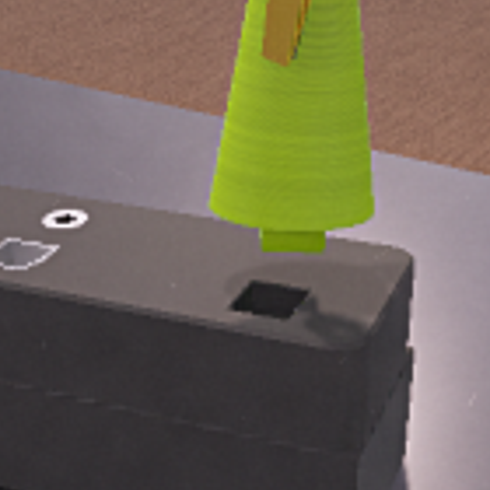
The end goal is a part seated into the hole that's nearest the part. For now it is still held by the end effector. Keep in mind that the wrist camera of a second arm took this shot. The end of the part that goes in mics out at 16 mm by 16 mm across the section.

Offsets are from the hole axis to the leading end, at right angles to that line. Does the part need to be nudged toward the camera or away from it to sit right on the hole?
Toward it

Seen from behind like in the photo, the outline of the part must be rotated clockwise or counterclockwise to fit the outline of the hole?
clockwise

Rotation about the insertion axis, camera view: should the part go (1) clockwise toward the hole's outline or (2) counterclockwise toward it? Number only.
1

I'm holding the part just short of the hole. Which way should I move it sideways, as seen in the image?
Left.

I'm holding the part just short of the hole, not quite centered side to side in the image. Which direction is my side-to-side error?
Rightward.

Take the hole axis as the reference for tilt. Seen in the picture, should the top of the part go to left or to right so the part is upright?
left

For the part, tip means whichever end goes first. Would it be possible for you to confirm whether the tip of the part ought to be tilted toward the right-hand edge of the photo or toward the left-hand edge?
It ought to be tilted toward the right-hand edge.

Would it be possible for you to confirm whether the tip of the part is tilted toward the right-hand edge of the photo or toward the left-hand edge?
It is tilted toward the left-hand edge.

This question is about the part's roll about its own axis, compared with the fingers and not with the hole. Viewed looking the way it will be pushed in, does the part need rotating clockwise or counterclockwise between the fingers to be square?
clockwise

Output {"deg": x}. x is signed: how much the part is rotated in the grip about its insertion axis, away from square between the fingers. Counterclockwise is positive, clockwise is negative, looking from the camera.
{"deg": 24}

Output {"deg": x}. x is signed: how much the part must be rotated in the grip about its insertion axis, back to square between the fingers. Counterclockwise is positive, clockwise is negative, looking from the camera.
{"deg": -24}
